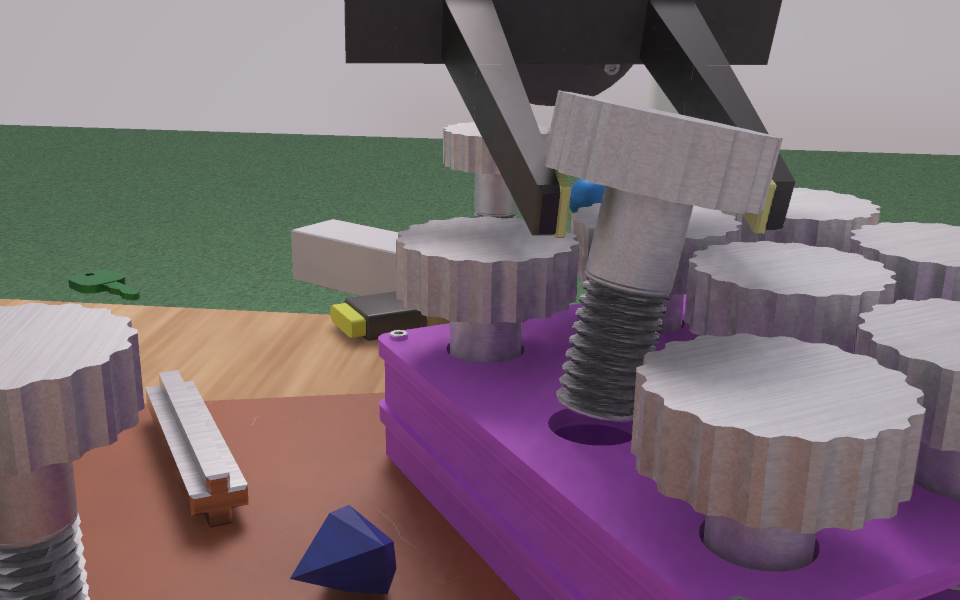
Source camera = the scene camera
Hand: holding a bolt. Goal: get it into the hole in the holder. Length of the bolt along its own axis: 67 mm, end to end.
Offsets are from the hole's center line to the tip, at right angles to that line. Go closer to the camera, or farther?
Closer.
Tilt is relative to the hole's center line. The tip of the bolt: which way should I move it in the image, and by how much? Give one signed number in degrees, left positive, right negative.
-10°
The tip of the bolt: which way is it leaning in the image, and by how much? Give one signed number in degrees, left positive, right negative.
10°
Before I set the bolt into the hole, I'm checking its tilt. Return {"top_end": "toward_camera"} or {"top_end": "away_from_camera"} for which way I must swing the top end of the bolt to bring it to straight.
{"top_end": "toward_camera"}
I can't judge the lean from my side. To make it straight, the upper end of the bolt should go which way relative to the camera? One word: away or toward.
toward
